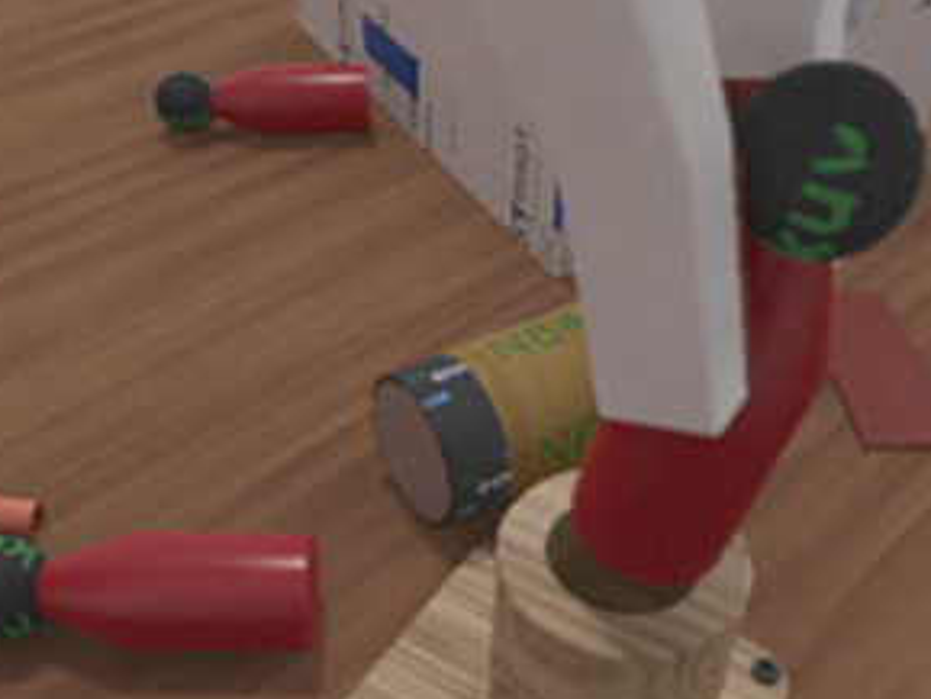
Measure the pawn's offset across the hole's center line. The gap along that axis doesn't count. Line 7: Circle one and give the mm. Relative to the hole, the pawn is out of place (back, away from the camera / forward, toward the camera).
Forward, toward the camera, 1.6 mm
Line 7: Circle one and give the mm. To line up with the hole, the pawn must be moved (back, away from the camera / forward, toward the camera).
Back, away from the camera, 1.6 mm
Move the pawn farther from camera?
Yes
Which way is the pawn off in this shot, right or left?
It's off to the right.
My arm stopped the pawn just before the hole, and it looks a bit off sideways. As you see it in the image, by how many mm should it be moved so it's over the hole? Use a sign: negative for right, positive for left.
+2.4 mm
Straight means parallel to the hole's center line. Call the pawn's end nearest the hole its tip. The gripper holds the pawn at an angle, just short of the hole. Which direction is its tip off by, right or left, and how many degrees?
Left, 11 degrees
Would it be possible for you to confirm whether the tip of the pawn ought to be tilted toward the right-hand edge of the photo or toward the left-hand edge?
It ought to be tilted toward the right-hand edge.
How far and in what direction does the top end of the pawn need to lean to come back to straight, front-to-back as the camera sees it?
3° away from the camera
